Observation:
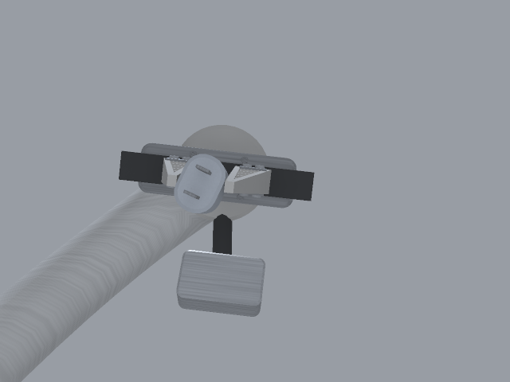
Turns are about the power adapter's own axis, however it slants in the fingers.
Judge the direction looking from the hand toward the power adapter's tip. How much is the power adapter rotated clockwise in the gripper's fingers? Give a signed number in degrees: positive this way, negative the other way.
-19
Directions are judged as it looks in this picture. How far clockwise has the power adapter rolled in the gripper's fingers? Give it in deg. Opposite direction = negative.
+19
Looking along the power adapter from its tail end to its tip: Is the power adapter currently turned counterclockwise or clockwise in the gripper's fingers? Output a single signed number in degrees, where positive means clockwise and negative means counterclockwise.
-19
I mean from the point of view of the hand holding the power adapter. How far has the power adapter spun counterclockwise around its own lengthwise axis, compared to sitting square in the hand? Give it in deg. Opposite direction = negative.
+19
